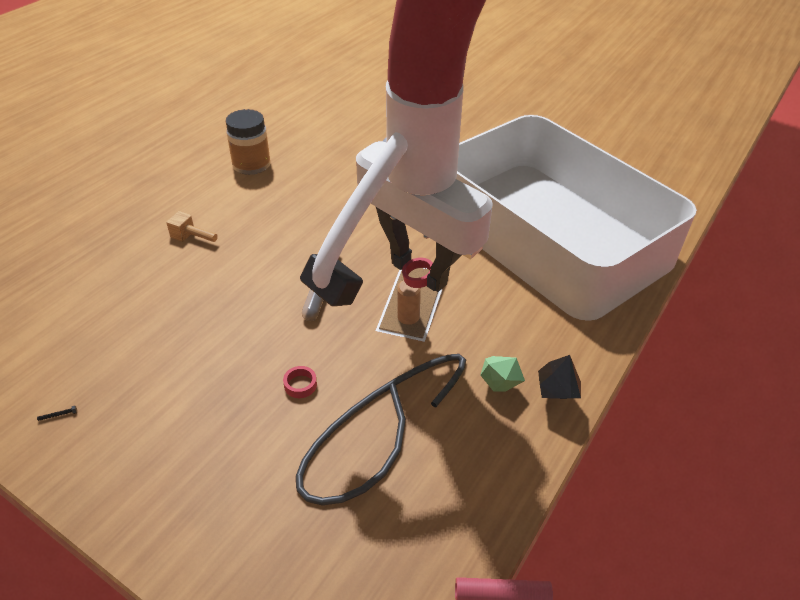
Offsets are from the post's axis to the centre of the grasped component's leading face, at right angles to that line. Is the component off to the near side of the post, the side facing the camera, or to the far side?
near

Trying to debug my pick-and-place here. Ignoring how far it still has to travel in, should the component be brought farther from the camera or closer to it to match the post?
Farther

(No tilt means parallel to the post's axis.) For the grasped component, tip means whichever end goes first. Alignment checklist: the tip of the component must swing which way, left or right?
left

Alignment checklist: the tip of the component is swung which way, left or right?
right

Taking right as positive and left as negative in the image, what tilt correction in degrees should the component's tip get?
-11°

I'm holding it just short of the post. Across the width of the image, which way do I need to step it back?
To the left.

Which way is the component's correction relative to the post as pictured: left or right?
Left
